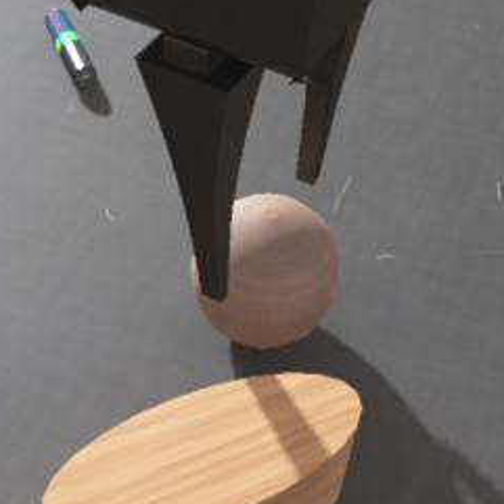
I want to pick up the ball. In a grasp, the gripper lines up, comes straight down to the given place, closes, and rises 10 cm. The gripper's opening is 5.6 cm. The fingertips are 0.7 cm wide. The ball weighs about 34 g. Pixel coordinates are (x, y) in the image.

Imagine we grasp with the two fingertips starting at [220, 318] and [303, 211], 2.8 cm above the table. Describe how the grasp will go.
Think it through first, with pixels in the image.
Way in: clear.
The fingers overlap it by 2.0 cm from their tips.
Width at the pads: 4.6 cm
Once gripped, the pads press on it about 10° from head-on.
Weight: about 34 g
Center of mass: [265, 272], 0.1 cm horizontally from the middle of where it's gripped
The pads can hold that.
Answer: It's held firmly, and lifts cleanly.
